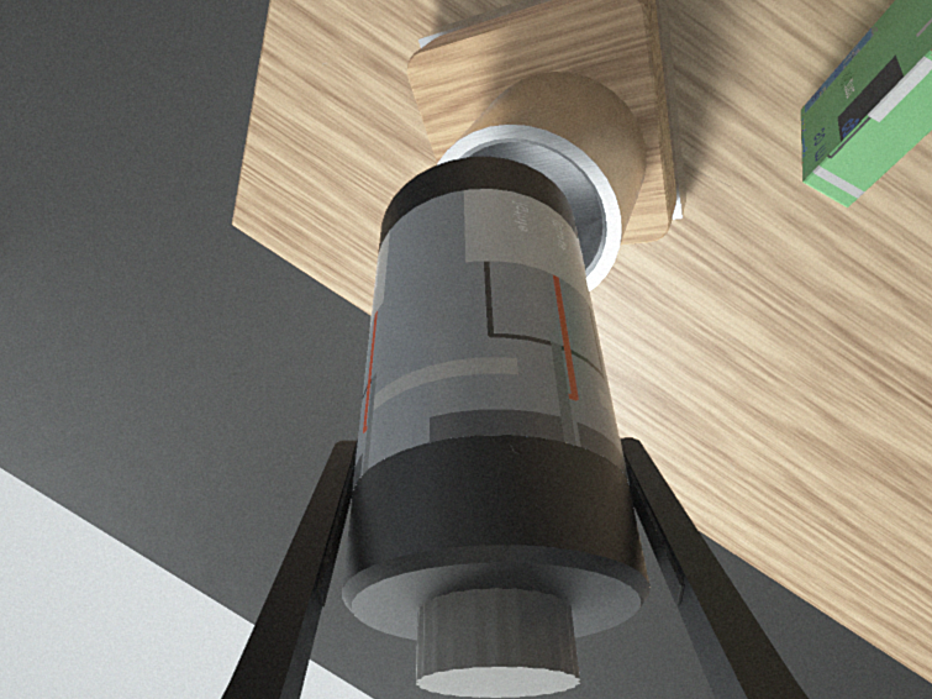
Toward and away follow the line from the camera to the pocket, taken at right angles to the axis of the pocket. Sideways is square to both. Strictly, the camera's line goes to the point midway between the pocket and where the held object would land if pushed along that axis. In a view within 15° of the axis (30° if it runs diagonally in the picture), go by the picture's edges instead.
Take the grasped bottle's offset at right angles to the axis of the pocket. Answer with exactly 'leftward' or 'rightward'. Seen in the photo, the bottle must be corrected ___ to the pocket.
rightward
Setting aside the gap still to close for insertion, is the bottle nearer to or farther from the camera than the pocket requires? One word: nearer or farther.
nearer
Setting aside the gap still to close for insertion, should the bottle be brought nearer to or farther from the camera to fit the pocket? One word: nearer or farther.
farther
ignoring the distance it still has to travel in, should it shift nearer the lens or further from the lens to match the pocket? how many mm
further from the lens, 12.7 mm
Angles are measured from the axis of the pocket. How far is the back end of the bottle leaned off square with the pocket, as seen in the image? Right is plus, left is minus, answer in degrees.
23.6°
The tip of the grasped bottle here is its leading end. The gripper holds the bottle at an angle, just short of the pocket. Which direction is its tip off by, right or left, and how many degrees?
Left, 23.6 degrees
